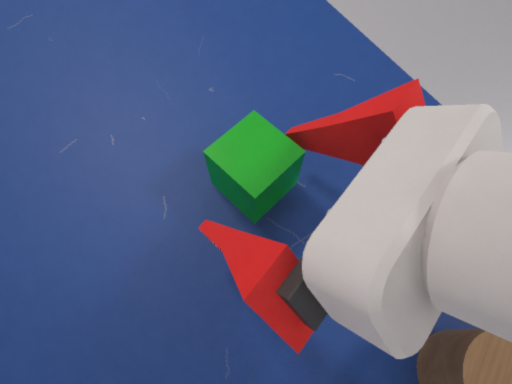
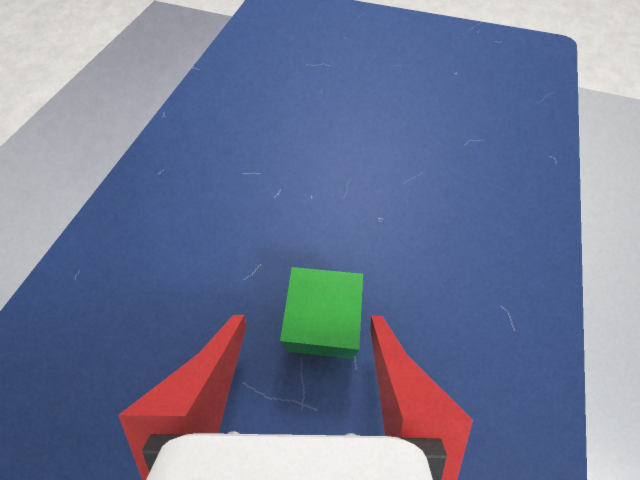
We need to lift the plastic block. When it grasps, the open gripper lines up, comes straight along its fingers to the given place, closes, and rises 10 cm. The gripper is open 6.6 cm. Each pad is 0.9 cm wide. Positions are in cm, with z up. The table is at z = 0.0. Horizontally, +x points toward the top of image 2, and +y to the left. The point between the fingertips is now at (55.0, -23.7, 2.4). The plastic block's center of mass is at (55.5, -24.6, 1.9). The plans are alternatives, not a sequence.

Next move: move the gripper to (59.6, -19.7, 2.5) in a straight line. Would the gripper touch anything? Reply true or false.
true

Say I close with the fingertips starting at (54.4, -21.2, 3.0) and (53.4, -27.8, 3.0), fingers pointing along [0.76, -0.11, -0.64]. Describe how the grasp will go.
It's held firmly, and lifts cleanly.

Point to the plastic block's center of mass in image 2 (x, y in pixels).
(323, 314)

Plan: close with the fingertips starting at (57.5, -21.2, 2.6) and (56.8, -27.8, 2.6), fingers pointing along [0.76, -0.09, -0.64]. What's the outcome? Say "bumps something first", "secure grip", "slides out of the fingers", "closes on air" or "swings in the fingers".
secure grip

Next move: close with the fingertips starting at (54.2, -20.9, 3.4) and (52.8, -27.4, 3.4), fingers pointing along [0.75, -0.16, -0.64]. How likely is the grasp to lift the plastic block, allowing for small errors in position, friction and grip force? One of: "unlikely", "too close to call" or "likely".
too close to call

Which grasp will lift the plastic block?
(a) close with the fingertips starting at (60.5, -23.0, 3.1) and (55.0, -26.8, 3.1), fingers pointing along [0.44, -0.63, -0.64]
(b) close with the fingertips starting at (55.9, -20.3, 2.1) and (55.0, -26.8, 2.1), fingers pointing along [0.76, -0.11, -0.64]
(b)

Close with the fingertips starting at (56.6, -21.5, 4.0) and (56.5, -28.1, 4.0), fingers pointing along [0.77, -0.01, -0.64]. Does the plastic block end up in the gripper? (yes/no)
no

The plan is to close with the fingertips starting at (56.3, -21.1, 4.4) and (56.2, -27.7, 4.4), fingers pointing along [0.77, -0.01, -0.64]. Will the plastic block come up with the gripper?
No

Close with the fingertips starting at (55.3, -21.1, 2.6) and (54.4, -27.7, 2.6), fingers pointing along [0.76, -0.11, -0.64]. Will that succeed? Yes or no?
Yes

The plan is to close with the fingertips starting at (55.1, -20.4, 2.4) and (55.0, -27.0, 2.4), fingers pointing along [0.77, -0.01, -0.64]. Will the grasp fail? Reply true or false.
false

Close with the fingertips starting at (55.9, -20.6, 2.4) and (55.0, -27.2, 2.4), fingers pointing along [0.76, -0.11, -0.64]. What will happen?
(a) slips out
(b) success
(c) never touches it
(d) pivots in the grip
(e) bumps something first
b
